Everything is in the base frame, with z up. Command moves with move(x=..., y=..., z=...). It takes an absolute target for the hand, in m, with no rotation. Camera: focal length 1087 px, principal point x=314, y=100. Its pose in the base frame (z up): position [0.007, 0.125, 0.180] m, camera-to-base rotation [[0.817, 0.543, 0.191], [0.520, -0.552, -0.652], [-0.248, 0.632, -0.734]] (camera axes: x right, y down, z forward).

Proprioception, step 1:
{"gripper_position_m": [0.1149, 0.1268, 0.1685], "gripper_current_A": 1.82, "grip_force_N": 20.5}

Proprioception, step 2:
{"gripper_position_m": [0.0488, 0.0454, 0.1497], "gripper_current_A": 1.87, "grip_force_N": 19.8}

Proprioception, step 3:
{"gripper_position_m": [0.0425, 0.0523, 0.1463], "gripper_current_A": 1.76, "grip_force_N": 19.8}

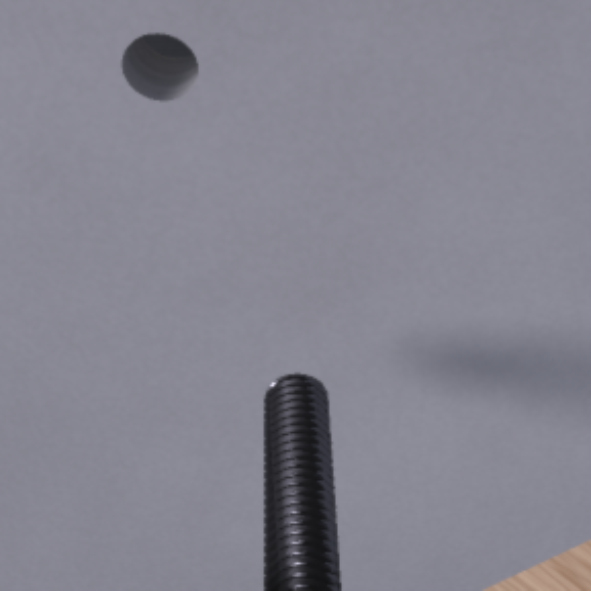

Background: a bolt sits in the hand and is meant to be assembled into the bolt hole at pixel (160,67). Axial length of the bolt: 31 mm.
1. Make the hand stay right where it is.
move(x=0.0425, y=0.0523, z=0.1463)
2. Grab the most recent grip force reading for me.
19.8 N
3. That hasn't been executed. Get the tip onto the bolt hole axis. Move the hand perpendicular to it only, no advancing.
move(x=0.0159, y=0.0702, z=0.1435)
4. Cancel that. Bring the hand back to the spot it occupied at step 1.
move(x=0.1149, y=0.1268, z=0.1685)
